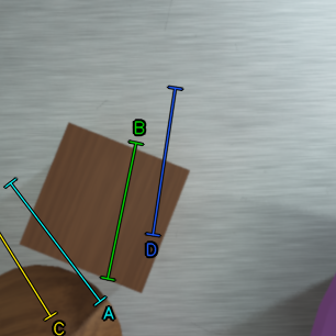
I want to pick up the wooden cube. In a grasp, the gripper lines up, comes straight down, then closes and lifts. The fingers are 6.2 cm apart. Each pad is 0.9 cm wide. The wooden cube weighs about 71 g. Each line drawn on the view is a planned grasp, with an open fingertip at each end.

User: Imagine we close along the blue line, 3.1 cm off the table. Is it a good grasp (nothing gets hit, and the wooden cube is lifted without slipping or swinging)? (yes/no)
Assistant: no
